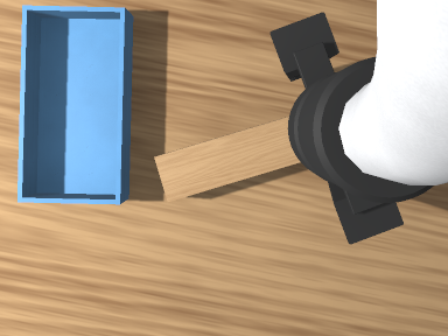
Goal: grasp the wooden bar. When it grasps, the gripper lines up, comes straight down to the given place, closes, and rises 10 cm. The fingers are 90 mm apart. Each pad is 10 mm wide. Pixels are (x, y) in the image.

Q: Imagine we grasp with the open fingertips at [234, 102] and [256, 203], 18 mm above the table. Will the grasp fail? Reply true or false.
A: false
